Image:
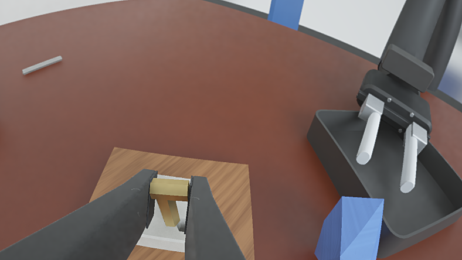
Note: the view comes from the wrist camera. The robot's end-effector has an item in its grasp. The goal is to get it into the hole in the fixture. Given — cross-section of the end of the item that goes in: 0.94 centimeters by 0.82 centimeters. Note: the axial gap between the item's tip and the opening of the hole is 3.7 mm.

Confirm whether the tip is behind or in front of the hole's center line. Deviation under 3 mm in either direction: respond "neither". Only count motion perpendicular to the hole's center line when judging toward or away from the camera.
neither

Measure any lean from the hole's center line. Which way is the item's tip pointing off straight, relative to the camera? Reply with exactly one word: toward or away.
away

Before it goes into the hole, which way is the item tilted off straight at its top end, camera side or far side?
Camera side

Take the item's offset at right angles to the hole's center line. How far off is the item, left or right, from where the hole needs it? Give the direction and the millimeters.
7.2 mm left

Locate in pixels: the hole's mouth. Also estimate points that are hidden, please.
(184, 225)

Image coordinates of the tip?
(171, 220)

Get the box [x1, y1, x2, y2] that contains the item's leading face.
[164, 214, 178, 226]

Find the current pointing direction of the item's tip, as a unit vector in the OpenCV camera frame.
[0.03, 0.76, 0.65]

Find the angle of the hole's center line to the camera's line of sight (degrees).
31°

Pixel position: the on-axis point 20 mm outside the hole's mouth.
(186, 205)

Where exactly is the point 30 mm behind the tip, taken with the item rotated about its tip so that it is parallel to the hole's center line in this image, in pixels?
(172, 186)
